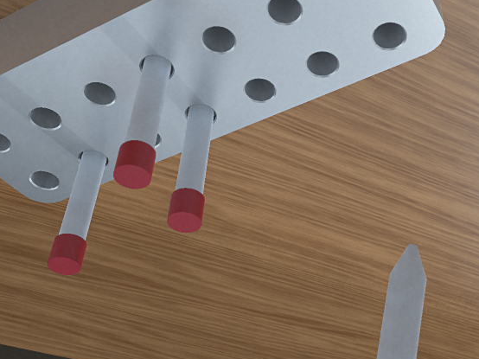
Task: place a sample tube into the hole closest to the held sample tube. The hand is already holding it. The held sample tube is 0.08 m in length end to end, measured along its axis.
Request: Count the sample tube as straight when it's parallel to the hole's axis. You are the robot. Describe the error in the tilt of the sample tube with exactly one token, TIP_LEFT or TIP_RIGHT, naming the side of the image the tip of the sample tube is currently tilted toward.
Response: TIP_RIGHT
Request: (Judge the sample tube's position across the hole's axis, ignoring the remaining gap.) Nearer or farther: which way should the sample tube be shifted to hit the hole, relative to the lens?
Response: Farther
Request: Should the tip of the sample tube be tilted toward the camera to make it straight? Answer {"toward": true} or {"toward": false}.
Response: {"toward": false}
